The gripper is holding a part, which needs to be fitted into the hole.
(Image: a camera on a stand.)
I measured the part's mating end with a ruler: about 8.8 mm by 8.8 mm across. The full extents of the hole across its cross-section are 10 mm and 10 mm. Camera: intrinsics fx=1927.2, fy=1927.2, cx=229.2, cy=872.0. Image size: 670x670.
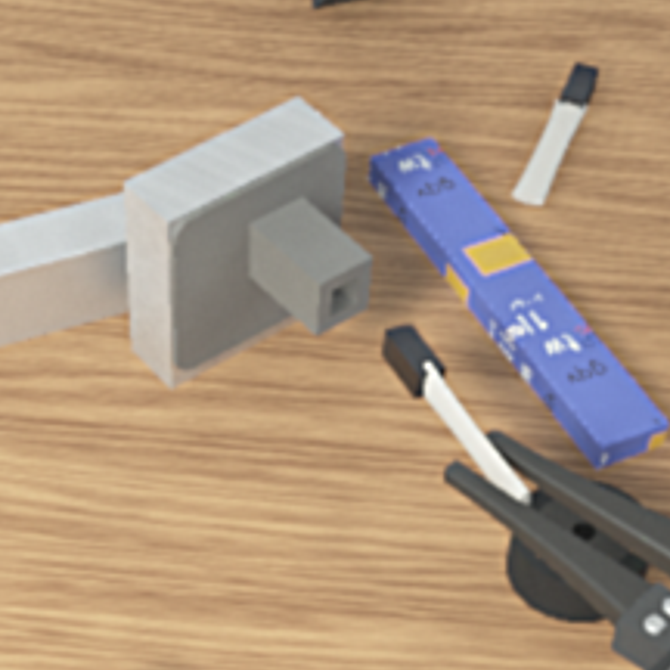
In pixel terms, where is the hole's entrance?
(344, 297)
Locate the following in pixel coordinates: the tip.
(394, 336)
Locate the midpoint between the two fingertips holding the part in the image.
(467, 453)
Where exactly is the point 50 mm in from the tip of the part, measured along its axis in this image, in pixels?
(482, 452)
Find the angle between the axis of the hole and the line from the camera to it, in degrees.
56°
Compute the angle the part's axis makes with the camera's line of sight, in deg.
52°
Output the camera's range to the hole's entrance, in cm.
58.8 cm
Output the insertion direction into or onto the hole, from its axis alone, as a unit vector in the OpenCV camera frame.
[-0.61, -0.68, 0.41]
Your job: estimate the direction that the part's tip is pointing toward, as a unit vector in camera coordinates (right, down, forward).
[-0.45, -0.77, 0.46]
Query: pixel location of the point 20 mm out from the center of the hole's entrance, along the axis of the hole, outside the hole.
(388, 335)
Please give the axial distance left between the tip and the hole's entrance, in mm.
23 mm
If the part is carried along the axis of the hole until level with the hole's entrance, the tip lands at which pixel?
(342, 291)
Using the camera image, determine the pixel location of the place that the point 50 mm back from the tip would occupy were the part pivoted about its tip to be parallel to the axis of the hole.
(510, 438)
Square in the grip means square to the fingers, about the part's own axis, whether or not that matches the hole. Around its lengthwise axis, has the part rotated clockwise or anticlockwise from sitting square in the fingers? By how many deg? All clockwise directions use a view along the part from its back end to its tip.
Hard to tell from this view: somewhere between 32° clockwise and 12° anticlockwise. A closer look or another angle would help.
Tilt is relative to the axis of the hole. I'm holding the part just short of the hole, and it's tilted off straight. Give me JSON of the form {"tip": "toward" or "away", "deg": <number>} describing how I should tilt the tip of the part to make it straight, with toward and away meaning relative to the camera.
{"tip": "toward", "deg": 6}
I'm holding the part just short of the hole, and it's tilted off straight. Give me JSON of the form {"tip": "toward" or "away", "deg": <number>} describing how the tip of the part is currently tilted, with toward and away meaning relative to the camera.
{"tip": "away", "deg": 6}
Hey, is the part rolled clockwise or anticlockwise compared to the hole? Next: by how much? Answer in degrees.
Hard to tell from this view: somewhere between 40° clockwise and 3° anticlockwise. A closer look or another angle would help.
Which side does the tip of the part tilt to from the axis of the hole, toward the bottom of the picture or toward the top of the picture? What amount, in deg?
Up, 9°
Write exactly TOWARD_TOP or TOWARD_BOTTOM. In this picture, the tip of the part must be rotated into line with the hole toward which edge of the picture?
TOWARD_BOTTOM
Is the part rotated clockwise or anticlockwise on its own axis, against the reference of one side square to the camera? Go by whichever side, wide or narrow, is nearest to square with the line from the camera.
Clockwise
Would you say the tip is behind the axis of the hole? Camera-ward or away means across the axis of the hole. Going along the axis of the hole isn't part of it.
No
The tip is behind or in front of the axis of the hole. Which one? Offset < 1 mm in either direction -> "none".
In front
